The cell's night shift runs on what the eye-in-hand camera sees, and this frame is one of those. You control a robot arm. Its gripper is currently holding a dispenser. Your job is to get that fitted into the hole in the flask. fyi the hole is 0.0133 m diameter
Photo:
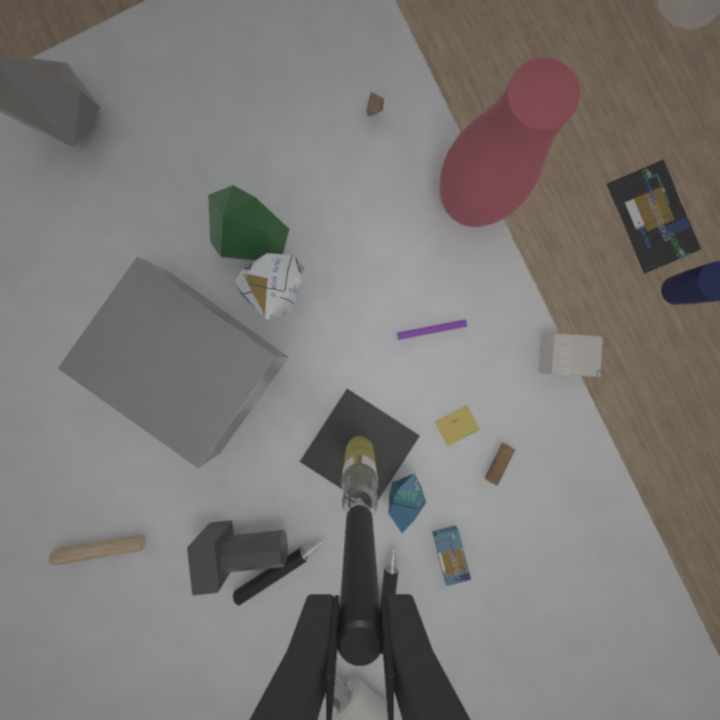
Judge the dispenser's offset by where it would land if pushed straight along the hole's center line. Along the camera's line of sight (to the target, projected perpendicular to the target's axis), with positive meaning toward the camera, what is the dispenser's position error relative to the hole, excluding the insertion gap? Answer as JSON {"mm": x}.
{"mm": 3}
